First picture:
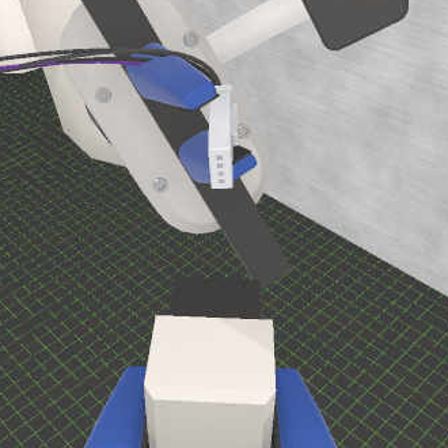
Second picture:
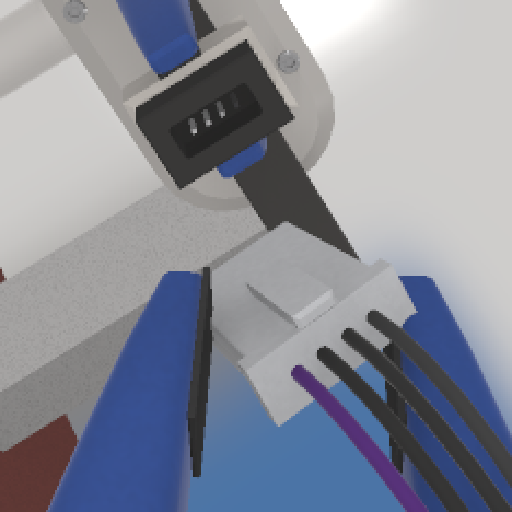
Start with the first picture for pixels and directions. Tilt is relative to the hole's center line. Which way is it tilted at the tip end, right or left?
right
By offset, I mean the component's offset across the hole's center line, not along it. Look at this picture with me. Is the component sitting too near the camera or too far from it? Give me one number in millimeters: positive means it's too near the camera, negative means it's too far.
-2 mm
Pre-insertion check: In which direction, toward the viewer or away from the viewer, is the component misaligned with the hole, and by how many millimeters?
Away from the viewer, 2 mm
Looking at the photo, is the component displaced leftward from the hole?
Yes
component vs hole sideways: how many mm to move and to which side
1 mm, right
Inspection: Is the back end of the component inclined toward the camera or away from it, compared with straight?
The back end is inclined 15.6° toward the camera.
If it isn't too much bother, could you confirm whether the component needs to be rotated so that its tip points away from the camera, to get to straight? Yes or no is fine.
No
